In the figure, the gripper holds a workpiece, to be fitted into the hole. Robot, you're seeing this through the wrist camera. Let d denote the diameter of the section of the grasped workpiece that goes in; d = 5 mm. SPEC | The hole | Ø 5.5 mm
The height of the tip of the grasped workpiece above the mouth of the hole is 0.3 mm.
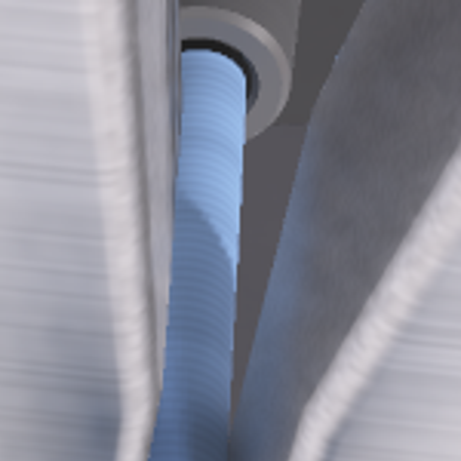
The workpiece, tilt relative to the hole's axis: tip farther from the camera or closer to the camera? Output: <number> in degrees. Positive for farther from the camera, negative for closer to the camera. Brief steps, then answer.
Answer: If it were straight, the workpiece would be seen about 40° from end-on
It's seen about 42° from end-on
Its rear end leans 42 - 40 = 2° farther from the camera, so its tip points closer to the camera
Answer: -2
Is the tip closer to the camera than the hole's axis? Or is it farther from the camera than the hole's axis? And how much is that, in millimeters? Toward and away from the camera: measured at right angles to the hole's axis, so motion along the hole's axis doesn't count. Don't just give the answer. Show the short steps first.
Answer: Tip at (196, 88), hole at (198, 85)
Gap along the axis ≈ 0.3 mm
Pushed straight in, it lands at (197, 84)
Its miss has a component of 0.7 px closer to the camera
Scale that way ≈ 15.46 px/mm
Offset = 0.7 / 15.46 = 0.0 mm
Answer: 0.0 mm
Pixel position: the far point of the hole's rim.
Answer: (192, 126)
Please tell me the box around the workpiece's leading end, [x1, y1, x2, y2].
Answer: [147, 50, 246, 125]
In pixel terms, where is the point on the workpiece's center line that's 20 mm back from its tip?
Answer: (177, 379)
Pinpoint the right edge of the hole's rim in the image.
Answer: (251, 91)
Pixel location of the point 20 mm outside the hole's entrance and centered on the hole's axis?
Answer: (155, 365)
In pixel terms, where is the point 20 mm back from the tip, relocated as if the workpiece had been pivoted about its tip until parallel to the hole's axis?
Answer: (154, 369)
